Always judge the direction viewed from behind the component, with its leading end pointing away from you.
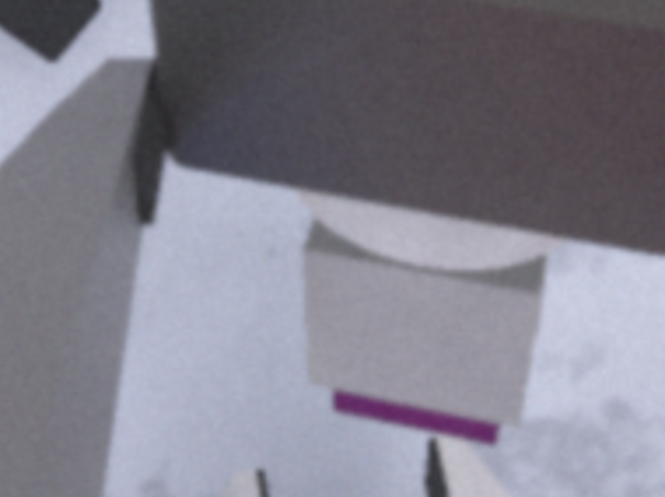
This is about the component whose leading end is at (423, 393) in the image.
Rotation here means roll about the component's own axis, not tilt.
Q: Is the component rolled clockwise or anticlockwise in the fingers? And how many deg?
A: 15 deg clockwise

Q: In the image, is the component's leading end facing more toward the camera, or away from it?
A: away
